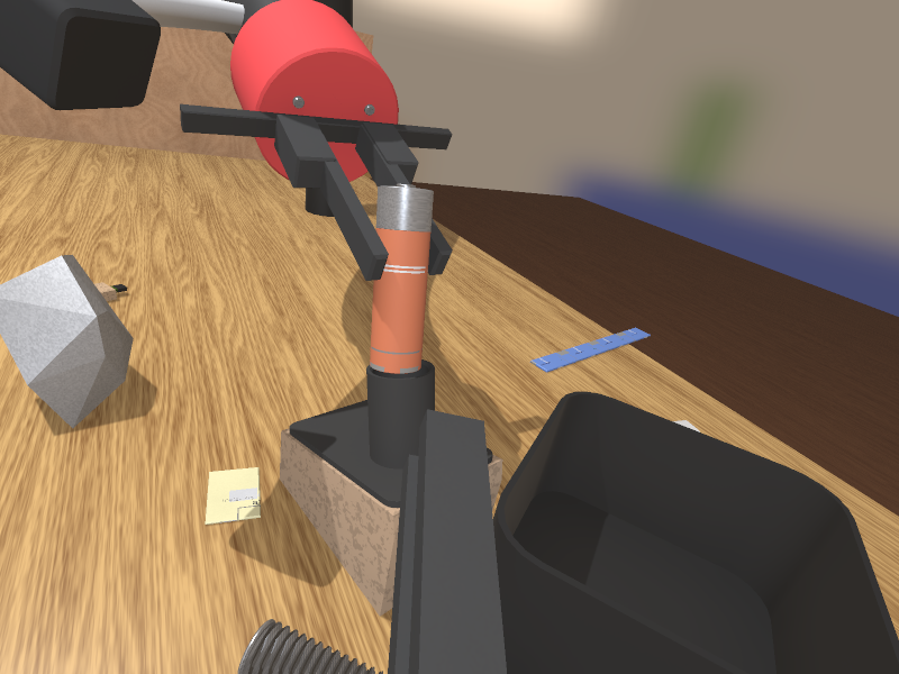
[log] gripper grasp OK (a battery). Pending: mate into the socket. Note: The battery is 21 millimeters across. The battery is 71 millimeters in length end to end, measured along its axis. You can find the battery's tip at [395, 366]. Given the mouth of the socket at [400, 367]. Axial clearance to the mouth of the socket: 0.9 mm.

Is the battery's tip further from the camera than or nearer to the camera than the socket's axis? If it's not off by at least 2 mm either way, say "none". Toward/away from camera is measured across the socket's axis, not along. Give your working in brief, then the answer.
Tip at [395, 366], socket at [400, 367]
Gap along the axis ≈ 0.9 mm
Pushed straight in, it lands at [395, 368]
Its miss has a component of 0.6 px nearer to the camera
Scale that way ≈ 0.8 px/mm
Offset = 0.6 / 0.8 = 0.7 mm
Answer: none
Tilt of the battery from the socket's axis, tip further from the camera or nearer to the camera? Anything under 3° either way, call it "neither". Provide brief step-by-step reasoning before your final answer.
If it were straight, the battery would be seen about 71° from end-on
It's seen about 73° from end-on
Its rear end leans 73 - 71 = 2° further from the camera, so its tip points nearer to the camera
Answer: neither
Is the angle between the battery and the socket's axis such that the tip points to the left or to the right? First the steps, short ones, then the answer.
Tip at [395, 366]
50 mm back along its center line: [402, 242]
If it were straight, that would be at [392, 242]
The difference has a component of 10.1 px to the right
At about 2.62 px/mm, that's 10.1 / 2.62 = 3.9 mm
Its rear end leans asin(3.9 / 50) = 4° that way, so its tip points to the left
Answer: Left
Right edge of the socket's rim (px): [428, 367]
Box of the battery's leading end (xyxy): [369, 359, 421, 374]
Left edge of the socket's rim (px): [372, 368]
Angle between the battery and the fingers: 54°
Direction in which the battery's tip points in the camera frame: [-0.08, 0.97, 0.23]
